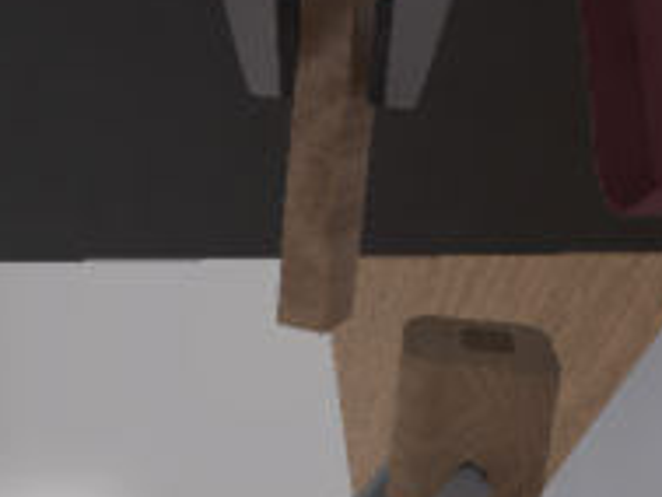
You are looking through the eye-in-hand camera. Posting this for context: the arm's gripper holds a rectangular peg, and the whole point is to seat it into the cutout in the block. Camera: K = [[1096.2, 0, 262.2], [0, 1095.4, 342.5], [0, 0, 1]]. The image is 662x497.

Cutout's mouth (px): (486, 339)
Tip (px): (314, 319)
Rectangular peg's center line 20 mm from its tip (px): (326, 187)
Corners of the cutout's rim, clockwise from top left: (458, 325), (510, 330), (516, 354), (461, 348)
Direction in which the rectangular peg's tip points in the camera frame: [-0.07, 0.94, 0.33]
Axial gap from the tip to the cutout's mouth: 6.6 mm
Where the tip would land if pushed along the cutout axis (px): (311, 360)
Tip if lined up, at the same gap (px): (491, 301)

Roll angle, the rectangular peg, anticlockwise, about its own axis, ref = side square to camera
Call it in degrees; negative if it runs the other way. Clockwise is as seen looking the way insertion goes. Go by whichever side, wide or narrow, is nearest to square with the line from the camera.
-22

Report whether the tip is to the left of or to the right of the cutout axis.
Left

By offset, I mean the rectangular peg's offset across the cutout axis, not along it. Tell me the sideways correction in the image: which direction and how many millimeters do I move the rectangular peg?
Right, 27.1 mm

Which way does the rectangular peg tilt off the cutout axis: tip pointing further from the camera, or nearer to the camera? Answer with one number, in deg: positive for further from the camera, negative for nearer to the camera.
0

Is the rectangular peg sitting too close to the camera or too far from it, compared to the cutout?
Too close

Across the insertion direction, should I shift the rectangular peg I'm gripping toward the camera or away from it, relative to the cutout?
I should shift it away from the camera.

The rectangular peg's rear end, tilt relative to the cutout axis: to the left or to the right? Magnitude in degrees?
1° right

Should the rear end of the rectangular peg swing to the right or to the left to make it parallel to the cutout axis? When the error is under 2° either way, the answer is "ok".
ok

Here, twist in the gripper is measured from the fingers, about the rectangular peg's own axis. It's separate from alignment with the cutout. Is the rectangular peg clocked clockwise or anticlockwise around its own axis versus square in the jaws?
Clockwise
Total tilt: 1°
